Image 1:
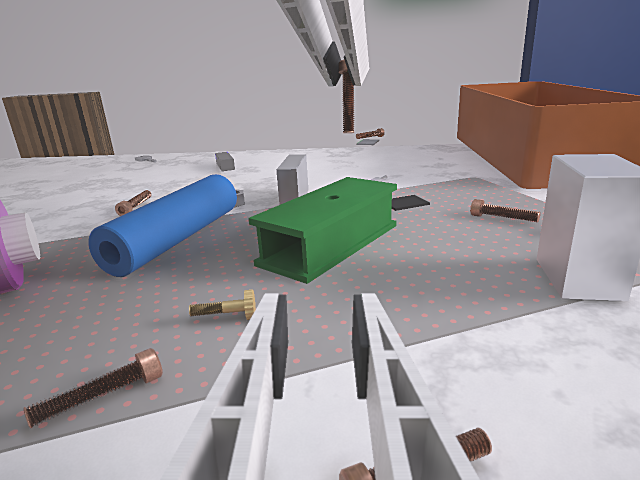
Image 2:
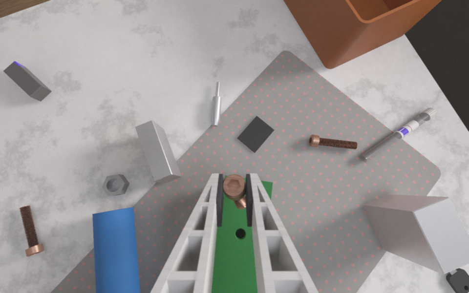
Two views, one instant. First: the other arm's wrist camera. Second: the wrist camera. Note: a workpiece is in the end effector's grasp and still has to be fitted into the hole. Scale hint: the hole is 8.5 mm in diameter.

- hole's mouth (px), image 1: (332,197)
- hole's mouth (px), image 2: (240,234)
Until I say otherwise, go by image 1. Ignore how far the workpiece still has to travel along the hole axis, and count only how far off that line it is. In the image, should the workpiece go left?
Yes
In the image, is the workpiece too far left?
No
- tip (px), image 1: (348,132)
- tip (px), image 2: (241,203)
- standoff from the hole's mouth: 36.6 mm
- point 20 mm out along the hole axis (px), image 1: (330,166)
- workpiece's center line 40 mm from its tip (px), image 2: (234,188)
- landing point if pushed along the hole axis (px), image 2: (240,200)
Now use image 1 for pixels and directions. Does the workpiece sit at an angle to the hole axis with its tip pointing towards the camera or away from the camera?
towards
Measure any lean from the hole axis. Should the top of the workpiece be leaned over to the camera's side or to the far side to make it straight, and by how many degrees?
To the camera's side, 17 degrees.
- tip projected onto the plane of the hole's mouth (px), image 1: (350,186)
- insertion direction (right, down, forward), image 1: [0.05, 0.92, 0.39]
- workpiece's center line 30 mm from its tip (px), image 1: (348,86)
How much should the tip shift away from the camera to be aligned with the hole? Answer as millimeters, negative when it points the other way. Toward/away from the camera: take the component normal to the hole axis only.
-24.1
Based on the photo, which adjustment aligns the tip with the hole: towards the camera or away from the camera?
towards
